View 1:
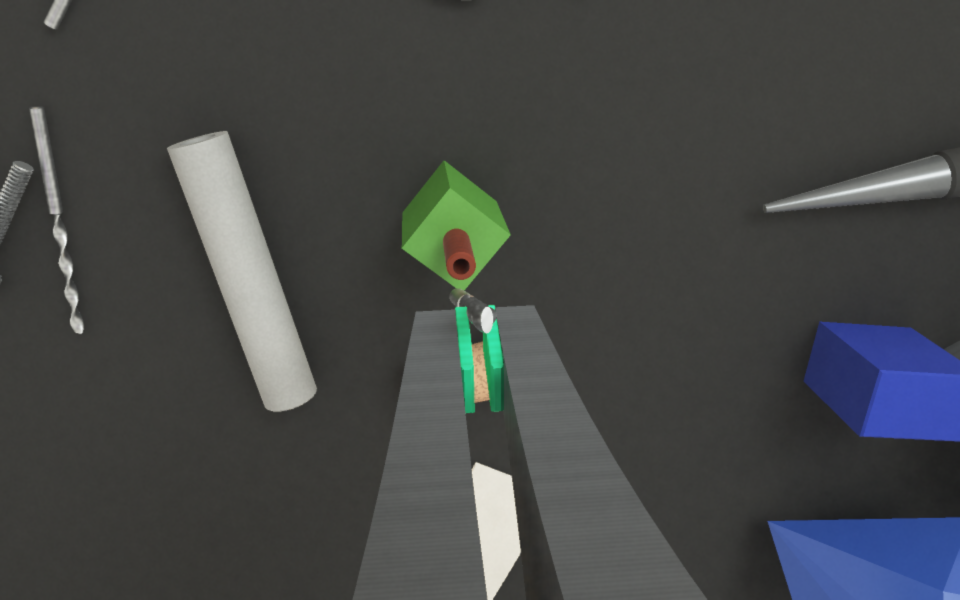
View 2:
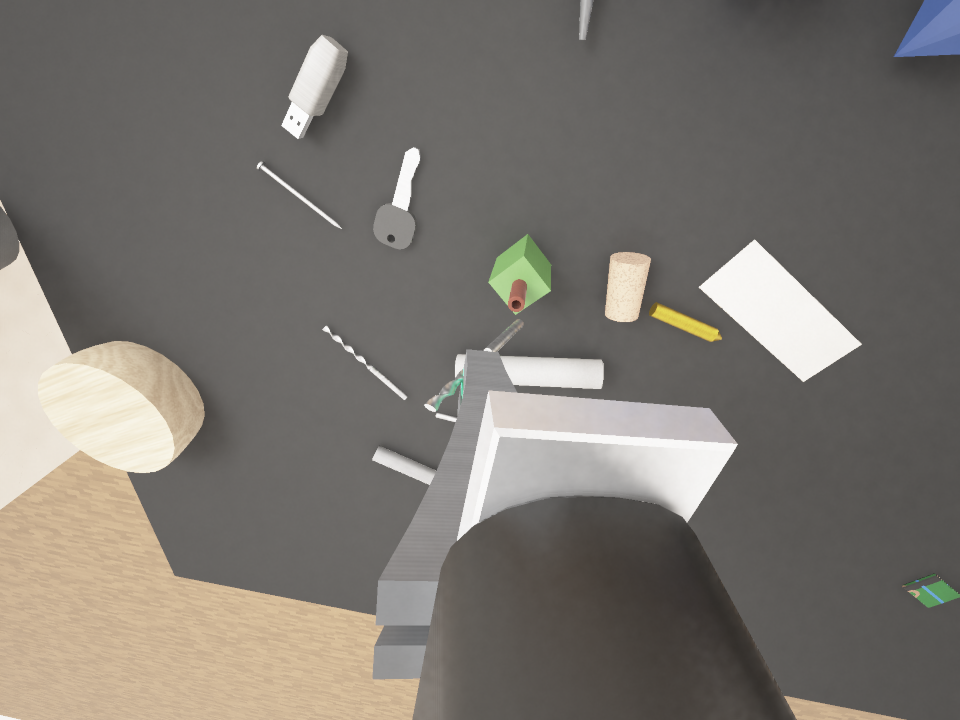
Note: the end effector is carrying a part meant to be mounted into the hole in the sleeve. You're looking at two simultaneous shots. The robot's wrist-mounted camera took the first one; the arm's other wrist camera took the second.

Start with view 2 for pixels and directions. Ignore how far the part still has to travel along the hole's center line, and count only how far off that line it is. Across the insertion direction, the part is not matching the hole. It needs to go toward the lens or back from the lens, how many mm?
Toward the lens, 2 mm.

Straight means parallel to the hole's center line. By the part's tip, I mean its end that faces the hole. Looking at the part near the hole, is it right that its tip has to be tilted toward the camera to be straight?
Yes

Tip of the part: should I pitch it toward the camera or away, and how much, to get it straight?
Toward, 2°

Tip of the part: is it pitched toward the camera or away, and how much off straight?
Away, 2°

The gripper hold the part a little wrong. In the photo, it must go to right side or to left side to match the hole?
Left side

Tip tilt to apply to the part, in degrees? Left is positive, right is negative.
+18°

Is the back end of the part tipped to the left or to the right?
left
